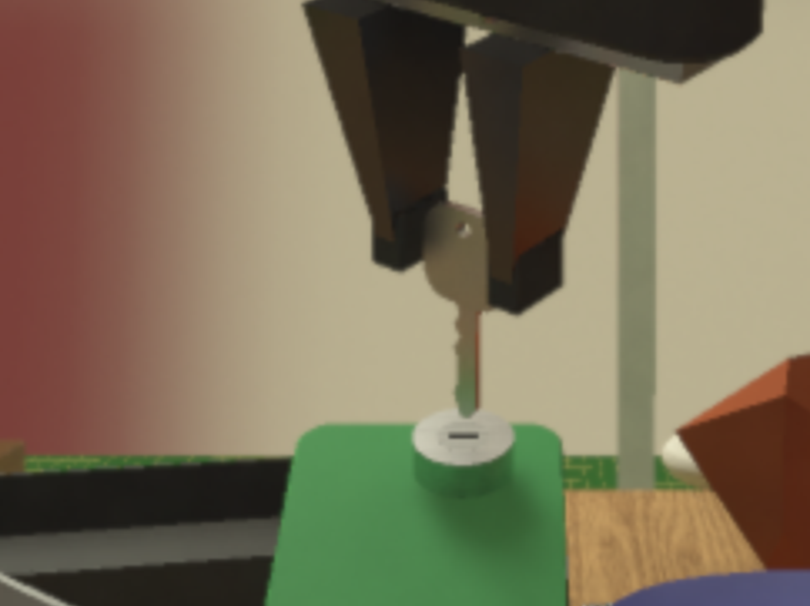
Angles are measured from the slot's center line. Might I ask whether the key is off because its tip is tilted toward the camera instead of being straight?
Yes

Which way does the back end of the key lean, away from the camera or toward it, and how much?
Away from the camera, 2 degrees.

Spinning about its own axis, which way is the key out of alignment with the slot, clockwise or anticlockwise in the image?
It's out clockwise.

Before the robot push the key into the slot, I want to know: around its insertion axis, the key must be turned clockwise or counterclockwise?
Counterclockwise

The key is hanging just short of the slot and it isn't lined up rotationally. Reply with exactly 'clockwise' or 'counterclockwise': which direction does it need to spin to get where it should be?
counterclockwise
